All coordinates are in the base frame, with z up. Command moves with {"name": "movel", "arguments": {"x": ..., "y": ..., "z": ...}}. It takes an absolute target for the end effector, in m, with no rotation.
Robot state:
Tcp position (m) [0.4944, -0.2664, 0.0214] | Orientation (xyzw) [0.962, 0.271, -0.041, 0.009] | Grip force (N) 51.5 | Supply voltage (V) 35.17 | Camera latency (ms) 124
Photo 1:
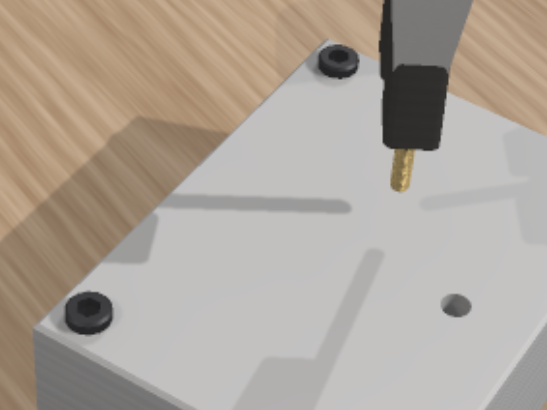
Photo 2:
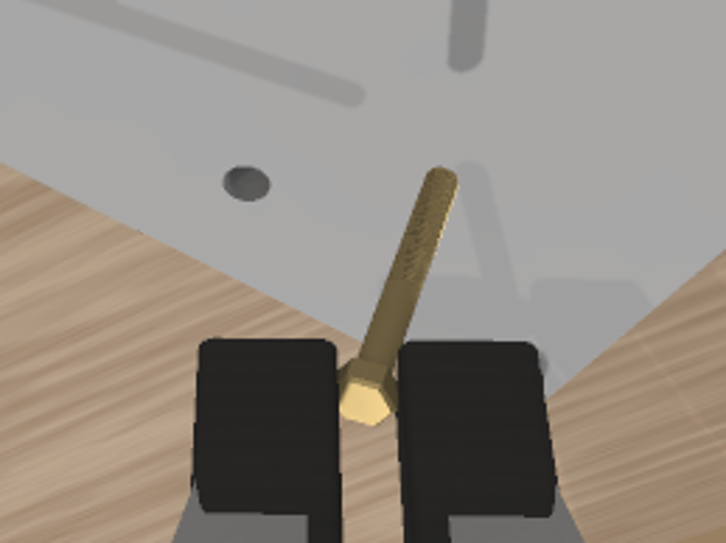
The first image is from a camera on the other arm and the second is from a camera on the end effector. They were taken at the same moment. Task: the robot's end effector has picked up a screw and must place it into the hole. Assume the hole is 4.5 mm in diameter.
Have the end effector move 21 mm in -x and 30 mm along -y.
{"name": "movel", "arguments": {"x": 0.4734, "y": -0.2964, "z": 0.0214}}

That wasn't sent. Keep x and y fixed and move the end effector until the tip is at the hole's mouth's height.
{"name": "movel", "arguments": {"x": 0.4944, "y": -0.2664, "z": 0.0149}}
